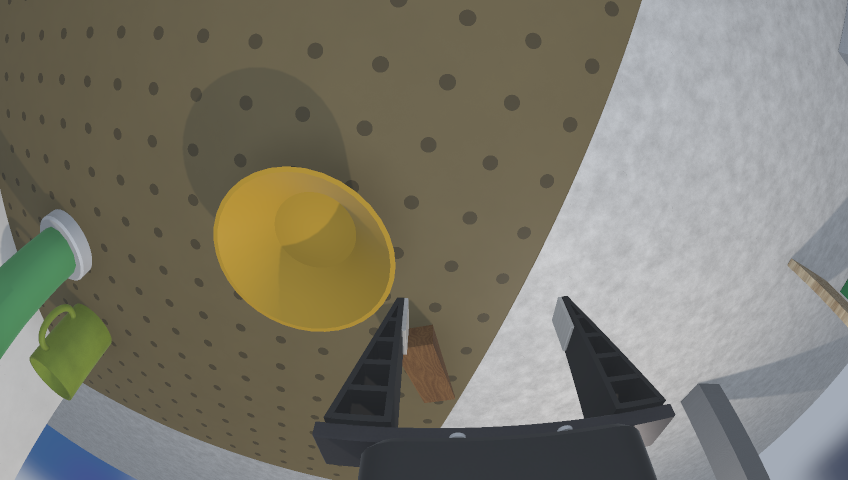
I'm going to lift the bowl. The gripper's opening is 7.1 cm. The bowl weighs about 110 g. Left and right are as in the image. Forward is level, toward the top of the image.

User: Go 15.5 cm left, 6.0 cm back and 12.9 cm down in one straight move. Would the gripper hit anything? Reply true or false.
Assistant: true
